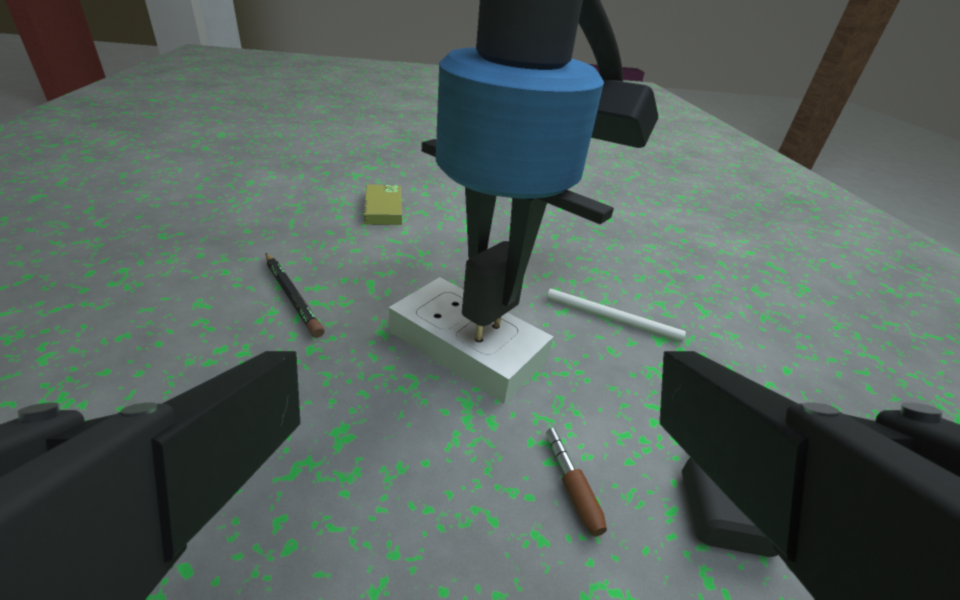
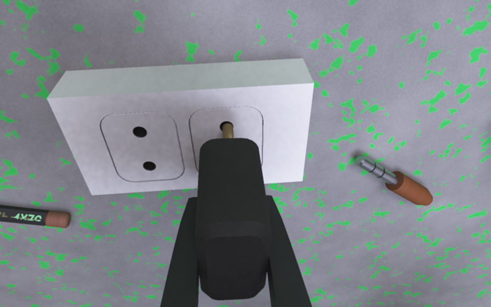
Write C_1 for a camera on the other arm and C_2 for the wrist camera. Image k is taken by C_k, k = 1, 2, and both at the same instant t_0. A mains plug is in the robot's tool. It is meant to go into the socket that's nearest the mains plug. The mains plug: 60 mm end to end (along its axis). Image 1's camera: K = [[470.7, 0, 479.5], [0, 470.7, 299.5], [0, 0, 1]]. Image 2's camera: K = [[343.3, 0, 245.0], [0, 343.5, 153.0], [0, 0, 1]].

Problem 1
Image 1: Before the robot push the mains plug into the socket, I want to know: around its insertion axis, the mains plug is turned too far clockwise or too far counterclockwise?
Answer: Too far clockwise
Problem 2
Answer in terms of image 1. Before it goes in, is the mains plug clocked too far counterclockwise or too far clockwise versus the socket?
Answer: clockwise
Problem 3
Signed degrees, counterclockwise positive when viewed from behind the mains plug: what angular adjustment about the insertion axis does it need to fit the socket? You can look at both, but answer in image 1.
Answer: +3.1
